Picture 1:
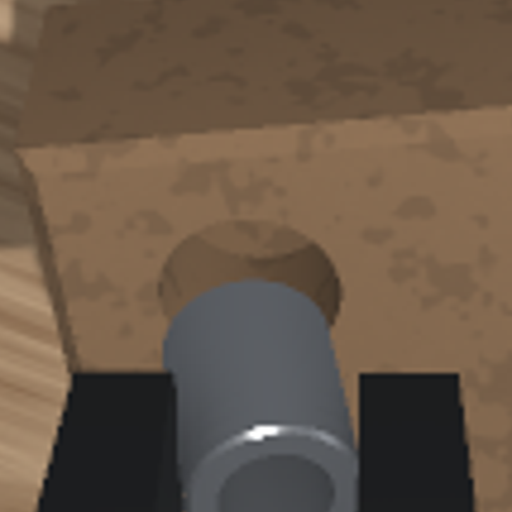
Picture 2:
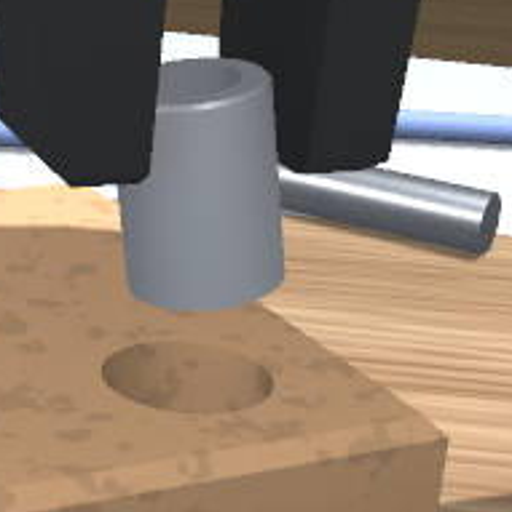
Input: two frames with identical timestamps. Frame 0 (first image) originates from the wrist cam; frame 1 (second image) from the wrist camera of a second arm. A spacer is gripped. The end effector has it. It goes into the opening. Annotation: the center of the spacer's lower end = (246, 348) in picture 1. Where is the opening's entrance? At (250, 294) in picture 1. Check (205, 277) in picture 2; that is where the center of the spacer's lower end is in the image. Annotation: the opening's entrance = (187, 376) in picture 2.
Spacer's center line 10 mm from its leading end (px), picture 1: (264, 441)
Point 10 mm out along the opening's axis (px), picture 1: (243, 379)
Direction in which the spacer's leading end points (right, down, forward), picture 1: [-0.15, -0.64, 0.76]
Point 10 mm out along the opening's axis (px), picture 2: (197, 258)
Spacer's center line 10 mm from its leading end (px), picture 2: (194, 154)
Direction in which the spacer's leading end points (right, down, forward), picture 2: [0.12, 0.92, 0.36]
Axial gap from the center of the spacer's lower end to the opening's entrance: 9.4 mm
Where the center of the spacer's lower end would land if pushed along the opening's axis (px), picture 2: (195, 388)
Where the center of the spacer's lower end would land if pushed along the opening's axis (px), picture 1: (252, 269)

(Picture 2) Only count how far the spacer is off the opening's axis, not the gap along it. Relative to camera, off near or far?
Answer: Near

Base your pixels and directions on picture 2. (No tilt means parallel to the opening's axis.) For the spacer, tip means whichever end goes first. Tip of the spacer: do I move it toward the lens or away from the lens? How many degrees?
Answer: Toward the lens, 4°

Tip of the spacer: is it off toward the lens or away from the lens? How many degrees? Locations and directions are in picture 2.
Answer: Away from the lens, 4°

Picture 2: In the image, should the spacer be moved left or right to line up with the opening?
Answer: Left

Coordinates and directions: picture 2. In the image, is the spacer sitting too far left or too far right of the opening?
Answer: Right
